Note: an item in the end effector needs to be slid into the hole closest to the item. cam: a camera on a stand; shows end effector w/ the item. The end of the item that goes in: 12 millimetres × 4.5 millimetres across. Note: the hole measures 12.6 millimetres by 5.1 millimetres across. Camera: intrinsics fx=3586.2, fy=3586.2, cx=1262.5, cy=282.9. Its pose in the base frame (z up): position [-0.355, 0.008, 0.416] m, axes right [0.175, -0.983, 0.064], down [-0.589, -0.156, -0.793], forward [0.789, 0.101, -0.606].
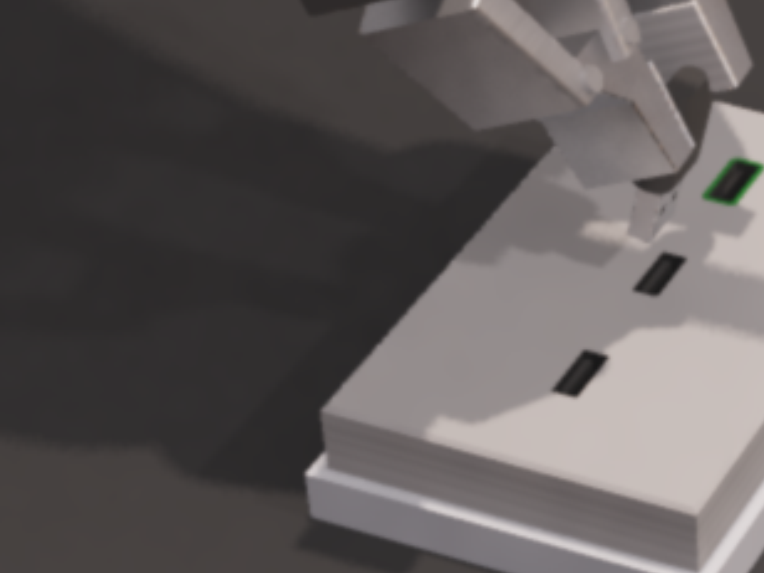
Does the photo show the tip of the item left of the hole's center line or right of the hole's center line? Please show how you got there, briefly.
Bottom at [650, 224], hole at [660, 274]
Gap along the axis ≈ 8.1 mm
Pushed straight in, it lands at [652, 260]
Its miss has a component of 7.2 px left
Scale that way ≈ 5.69 px/mm
Offset = 7.2 / 5.69 = 1.3 mm
Answer: Left
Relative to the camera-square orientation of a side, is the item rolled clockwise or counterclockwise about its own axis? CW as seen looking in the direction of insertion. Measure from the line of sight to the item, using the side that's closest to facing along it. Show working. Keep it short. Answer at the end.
Across its bottom, its midline runs from [638, 219] to [662, 229]
Square to the camera, that would run from [637, 221] to [662, 227]
So it's rolled about 15° clockwise
Answer: Clockwise
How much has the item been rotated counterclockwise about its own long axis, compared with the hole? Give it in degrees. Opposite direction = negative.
3
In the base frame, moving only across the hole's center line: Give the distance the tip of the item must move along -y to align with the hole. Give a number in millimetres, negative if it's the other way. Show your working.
Move right ≈ 1.3 mm, along [0.33, -0.94, 0.00]
Move farther from the camera ≈ -4.0 mm, along [0.94, 0.33, 0.00]
y: 1.3 × -0.94 + -4.0 × 0.33 = -2.5 mm
Answer: 2.5
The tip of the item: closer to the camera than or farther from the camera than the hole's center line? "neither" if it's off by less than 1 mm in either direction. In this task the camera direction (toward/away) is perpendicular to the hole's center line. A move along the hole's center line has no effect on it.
Farther
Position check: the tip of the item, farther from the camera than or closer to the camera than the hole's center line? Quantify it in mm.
4.0 mm farther
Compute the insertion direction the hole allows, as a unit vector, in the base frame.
[0.00, 0.00, -1.00]
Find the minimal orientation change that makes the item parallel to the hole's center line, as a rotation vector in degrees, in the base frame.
[-12, -6, 0]
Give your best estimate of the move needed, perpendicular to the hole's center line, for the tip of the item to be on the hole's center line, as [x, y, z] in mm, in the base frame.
[-3.4, -2.5, 0.0]
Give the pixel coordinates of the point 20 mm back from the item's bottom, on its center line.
[673, 131]
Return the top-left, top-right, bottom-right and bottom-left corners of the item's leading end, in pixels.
[651, 204], [674, 213], [649, 244], [625, 235]
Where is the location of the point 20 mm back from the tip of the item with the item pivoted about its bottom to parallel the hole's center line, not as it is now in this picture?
[645, 132]
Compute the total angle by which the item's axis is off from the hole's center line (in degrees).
14
